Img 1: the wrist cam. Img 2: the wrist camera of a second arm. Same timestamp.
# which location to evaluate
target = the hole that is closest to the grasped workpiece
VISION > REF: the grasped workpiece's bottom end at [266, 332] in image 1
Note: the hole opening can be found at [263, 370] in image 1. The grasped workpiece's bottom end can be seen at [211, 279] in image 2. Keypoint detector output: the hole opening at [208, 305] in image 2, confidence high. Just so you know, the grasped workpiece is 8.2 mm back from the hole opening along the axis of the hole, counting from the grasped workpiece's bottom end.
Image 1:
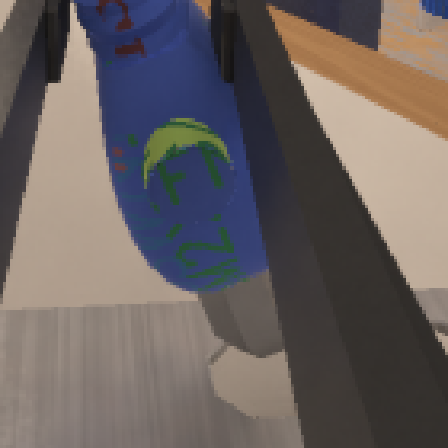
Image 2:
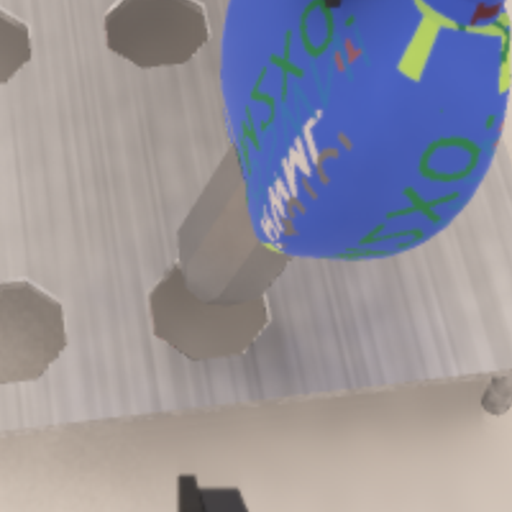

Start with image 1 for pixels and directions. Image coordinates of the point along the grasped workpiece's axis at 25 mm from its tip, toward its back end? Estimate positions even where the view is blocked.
[221, 224]
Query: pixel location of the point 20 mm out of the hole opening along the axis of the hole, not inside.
[269, 275]
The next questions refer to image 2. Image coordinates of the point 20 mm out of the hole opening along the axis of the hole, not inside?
[215, 236]
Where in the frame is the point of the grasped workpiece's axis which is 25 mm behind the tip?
[282, 177]
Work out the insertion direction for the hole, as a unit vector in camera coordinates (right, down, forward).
[0.02, 0.46, 0.89]
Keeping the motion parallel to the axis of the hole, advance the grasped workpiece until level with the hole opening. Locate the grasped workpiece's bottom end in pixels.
[208, 306]
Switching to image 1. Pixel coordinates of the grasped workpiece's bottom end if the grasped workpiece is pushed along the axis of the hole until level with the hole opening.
[263, 370]
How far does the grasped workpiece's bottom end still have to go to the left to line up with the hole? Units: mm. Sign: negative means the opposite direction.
0.0
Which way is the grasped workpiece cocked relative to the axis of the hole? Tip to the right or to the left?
Right
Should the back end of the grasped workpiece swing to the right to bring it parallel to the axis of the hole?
Yes
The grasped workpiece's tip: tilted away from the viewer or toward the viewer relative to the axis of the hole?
Away
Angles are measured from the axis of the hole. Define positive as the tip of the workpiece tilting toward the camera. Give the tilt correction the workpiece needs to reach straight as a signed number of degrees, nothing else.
8
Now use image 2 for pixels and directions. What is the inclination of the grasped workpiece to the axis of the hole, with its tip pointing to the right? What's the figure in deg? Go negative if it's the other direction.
-20
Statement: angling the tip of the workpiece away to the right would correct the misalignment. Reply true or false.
true
